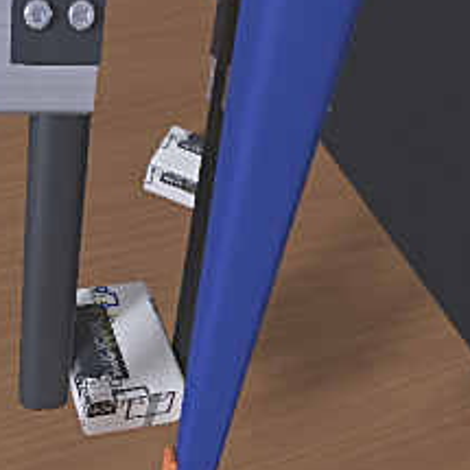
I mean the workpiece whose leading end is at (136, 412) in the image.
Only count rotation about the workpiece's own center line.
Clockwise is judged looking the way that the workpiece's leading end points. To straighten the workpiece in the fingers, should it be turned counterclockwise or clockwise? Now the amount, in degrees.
4 deg counterclockwise
